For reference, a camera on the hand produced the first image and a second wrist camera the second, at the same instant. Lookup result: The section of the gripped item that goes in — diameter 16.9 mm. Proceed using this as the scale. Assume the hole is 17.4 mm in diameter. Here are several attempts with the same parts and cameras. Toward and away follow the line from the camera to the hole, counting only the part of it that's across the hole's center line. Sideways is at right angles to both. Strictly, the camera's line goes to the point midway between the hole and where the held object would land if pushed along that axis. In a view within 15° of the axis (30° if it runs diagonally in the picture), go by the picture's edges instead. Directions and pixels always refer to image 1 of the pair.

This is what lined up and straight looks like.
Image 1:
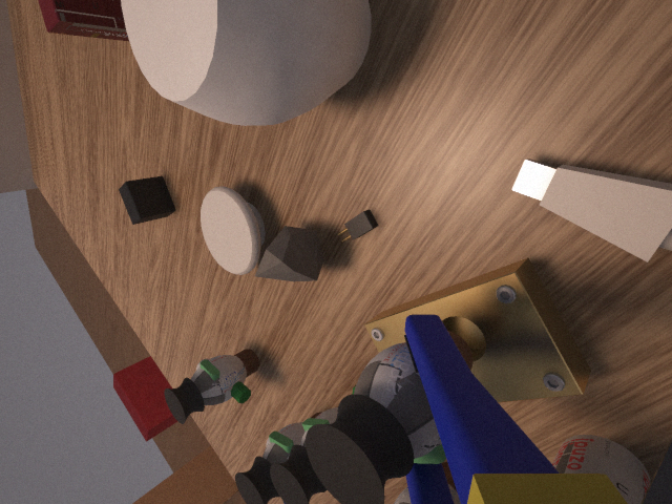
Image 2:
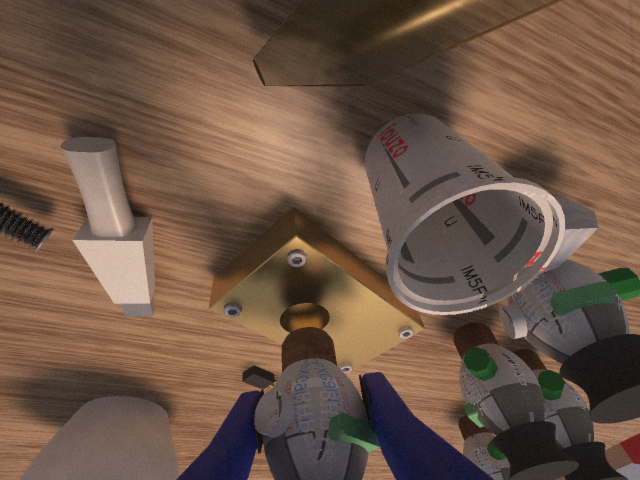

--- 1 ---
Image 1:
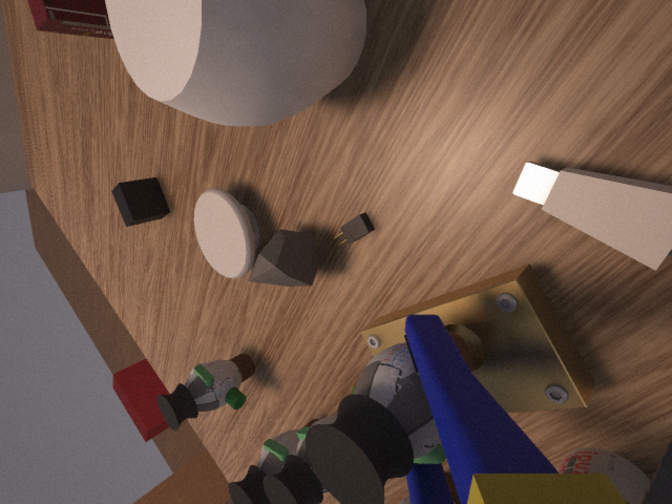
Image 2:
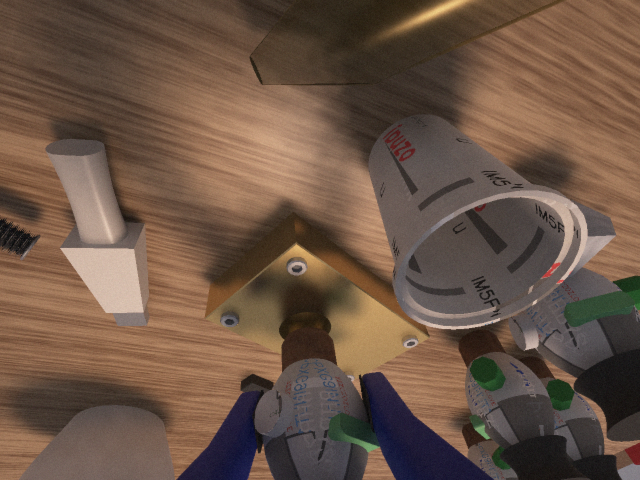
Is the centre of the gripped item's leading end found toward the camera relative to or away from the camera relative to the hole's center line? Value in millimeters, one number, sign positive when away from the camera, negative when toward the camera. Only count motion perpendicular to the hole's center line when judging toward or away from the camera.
0.8
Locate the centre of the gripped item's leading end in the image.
(450, 351)
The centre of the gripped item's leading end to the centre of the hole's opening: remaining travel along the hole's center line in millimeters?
3.5 mm
